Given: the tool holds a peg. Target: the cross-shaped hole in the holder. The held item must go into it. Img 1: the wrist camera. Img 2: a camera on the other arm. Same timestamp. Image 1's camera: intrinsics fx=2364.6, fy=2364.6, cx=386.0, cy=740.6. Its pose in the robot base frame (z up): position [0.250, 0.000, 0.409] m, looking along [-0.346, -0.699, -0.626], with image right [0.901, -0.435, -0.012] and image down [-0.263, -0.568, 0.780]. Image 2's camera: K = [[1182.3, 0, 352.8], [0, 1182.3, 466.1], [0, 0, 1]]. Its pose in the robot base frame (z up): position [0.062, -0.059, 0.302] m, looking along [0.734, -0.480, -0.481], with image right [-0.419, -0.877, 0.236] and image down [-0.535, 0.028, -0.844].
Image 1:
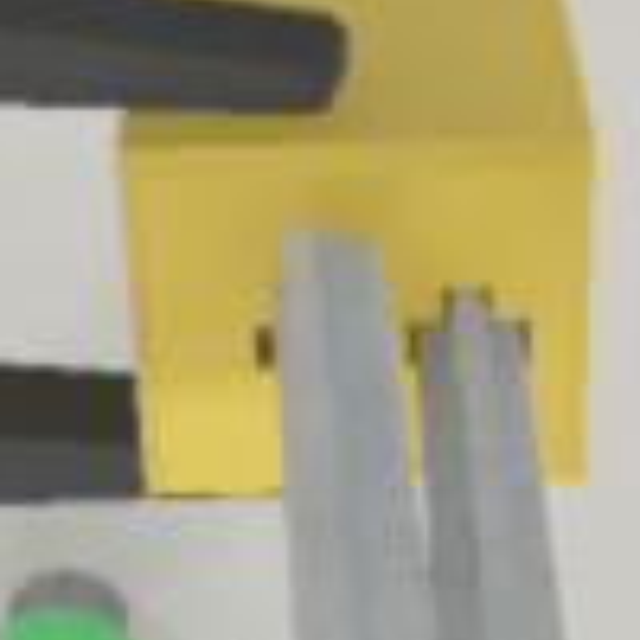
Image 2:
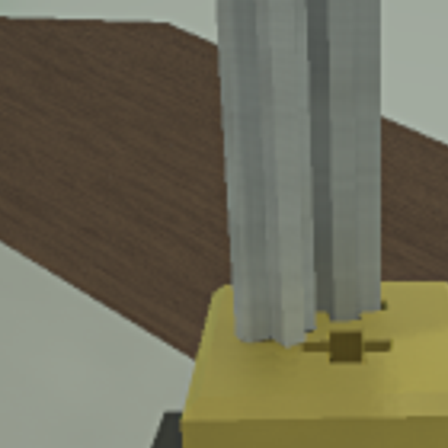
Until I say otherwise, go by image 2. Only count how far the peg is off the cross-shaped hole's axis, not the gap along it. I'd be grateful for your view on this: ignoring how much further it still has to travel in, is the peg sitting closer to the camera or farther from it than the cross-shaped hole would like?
farther
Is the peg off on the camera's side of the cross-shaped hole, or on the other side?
the other side
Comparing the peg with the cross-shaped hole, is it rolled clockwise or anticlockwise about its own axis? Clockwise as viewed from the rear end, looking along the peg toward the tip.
Anticlockwise
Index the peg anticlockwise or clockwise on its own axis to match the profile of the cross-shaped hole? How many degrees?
Clockwise, 29°
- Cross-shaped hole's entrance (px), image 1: (314, 348)
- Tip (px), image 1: (324, 264)
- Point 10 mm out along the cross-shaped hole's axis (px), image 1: (314, 400)
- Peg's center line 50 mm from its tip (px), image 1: (356, 562)
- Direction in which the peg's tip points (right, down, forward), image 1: [-0.07, -0.60, 0.80]
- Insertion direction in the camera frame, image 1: [-0.02, -0.60, 0.80]
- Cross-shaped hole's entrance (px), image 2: (346, 344)
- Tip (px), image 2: (276, 336)
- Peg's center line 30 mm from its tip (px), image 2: (265, 85)
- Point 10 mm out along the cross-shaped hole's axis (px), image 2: (345, 267)
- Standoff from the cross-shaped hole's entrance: 1 mm
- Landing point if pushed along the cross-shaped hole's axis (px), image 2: (276, 342)
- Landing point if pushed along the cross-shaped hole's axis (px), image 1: (324, 260)
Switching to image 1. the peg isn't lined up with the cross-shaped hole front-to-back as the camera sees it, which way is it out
forward, toward the camera
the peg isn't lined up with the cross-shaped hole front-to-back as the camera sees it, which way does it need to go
back, away from the camera
